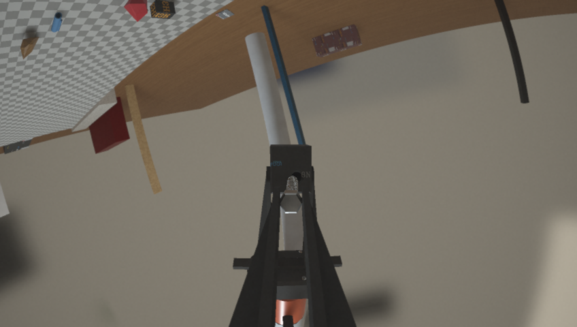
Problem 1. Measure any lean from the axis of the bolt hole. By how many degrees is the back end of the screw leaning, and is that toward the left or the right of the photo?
5°, toward the left.
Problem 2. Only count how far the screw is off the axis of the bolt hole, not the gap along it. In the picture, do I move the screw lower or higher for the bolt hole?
Move it higher in the picture.
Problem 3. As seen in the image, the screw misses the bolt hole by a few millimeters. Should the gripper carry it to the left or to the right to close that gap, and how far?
To the right, 3.7 mm
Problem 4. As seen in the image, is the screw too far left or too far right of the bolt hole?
Too far left
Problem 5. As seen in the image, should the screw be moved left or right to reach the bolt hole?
Right
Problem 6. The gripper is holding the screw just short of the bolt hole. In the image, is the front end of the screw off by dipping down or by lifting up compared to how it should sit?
up
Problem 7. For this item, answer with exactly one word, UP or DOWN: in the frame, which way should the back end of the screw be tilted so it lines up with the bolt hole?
UP
